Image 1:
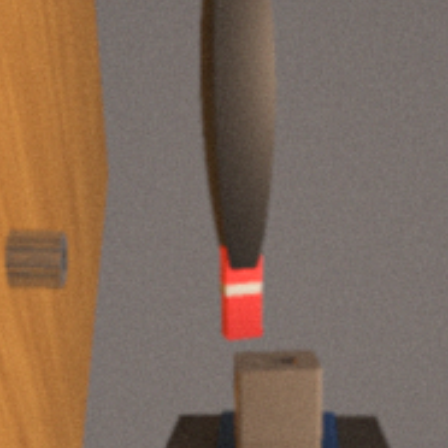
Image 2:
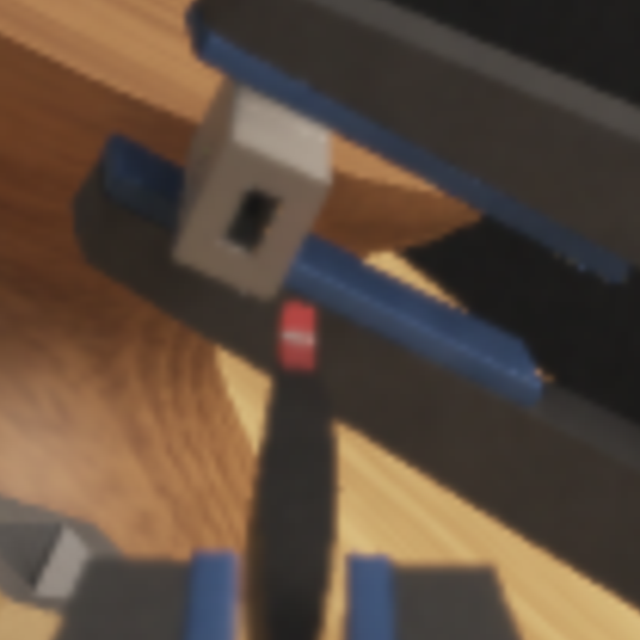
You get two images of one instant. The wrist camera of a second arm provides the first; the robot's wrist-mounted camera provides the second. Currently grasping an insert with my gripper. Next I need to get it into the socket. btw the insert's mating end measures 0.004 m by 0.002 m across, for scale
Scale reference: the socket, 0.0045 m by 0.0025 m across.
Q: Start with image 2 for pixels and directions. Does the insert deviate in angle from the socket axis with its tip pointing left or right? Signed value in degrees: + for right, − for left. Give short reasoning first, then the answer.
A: Tip at [294, 330]
30 mm back along its center line: [290, 547]
If it were straight, that would be at [290, 547]
The difference has a component of 0.0 px right
At about 17.85 px/mm, that's 0.0 / 17.85 = 0.0 mm
Its tail end leans asin(0.0 / 30) = 0° that way
Final answer: 0
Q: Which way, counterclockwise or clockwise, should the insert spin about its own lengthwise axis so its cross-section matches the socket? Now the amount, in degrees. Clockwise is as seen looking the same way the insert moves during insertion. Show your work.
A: Across its tip, its midline runs from [280, 328] to [308, 332]
Matched to the socket, that would run from [281, 325] to [307, 336]
So it's rolled about 17° counterclockwise
Final answer: 17° clockwise
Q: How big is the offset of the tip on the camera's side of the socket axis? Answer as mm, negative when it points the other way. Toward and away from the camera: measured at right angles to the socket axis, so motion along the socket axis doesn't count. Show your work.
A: Image 2: tip at [294, 330], socket at [250, 221]
Image 1: tip at [242, 336], socket at [276, 360]
Let g be the gap along the axis, d the offset away from image 2's camera, and s the offset to the right in image 2
s ≈ 3.3 mm
In image 2 it looks 7.2 mm out along the axis: 0.36 g + 0.93 d - 0.03 s = 7.2
In image 1 it looks 2.7 mm out along the axis: 0.96 g - 0.14 d - 0.26 s = 2.7
Solving: g = 4.6 mm, d = 6.1 mm
Final answer: -6.1
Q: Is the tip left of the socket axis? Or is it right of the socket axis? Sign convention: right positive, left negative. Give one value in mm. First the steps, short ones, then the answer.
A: Tip at [294, 330], socket at [250, 221]
Gap along the axis ≈ 4.6 mm
Pushed straight in, it lands at [295, 304]
Its miss has a component of 48.0 px right
Scale that way ≈ 14.32 px/mm
Offset = 48.0 / 14.32 = 3.4 mm
Final answer: 3.4
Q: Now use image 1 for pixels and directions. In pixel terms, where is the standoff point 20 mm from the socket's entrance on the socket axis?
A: [274, 190]
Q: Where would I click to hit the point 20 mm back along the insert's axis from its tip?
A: [238, 151]
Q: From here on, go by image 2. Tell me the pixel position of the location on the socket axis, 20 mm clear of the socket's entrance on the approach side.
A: [242, 339]
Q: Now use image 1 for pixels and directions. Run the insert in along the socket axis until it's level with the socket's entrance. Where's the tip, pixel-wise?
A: [242, 376]
